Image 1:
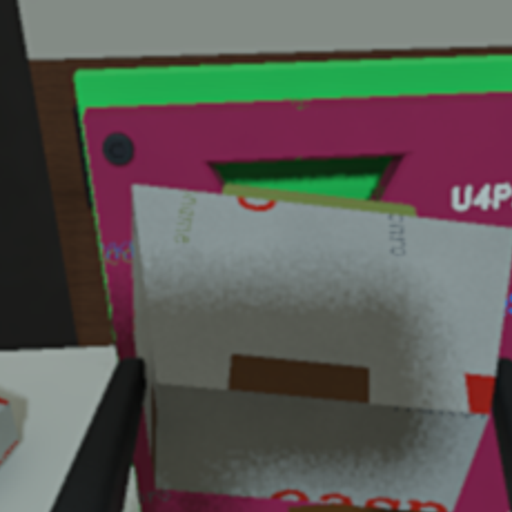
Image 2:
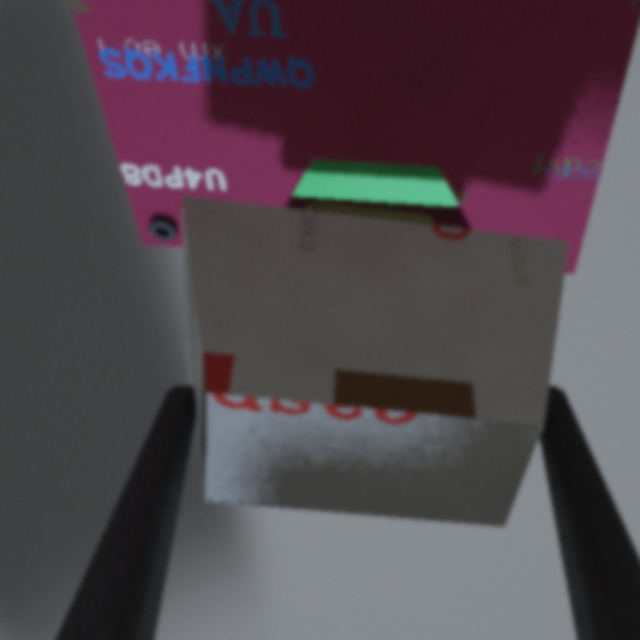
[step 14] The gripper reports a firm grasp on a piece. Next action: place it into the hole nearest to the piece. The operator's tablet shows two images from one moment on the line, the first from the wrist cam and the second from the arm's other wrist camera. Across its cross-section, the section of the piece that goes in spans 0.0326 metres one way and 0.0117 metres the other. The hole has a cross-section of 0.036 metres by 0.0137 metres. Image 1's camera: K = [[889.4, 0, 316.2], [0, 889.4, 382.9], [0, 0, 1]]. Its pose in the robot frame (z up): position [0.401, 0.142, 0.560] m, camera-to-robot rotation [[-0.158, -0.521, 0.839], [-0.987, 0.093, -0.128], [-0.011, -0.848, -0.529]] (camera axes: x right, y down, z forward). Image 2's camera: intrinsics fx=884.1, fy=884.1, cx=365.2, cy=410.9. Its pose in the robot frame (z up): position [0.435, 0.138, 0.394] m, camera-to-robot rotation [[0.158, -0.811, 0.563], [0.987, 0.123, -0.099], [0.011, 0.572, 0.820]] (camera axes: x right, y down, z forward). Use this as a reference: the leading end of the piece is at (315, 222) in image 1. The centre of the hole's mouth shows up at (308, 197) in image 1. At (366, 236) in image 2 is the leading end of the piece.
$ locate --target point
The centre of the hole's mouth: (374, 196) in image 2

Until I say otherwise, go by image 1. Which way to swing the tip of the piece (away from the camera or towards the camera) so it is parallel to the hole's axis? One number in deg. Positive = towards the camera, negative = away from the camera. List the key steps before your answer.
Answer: If it were straight, the piece would be seen about 22° from end-on
It's seen about 33° from end-on
Its tail end leans 33 - 22 = 11° away from the camera, so its tip points towards the camera
So: -11

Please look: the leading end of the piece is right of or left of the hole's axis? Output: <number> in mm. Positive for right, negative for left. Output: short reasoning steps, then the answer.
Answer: Tip at (315, 222), hole at (308, 197)
Gap along the axis ≈ 10.7 mm
Pushed straight in, it lands at (309, 200)
Its miss has a component of 0.7 px right
Scale that way ≈ 5.43 px/mm
Offset = 0.7 / 5.43 = 0.1 mm
So: +0.1

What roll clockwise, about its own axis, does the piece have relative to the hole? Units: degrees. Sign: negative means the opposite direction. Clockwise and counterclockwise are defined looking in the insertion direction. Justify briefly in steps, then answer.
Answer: Across its tip, its midline runs from (231, 212) to (398, 231)
Matched to the hole, that would run from (231, 222) to (399, 222)
So it's rolled about 8° clockwise
So: +8

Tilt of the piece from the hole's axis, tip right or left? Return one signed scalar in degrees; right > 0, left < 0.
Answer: +9
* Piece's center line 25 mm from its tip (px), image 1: (315, 312)
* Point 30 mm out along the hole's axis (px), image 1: (326, 264)
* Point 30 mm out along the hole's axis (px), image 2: (356, 323)
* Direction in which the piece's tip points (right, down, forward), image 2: [0.00, -0.69, 0.72]
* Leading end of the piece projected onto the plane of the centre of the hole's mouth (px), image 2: (373, 194)
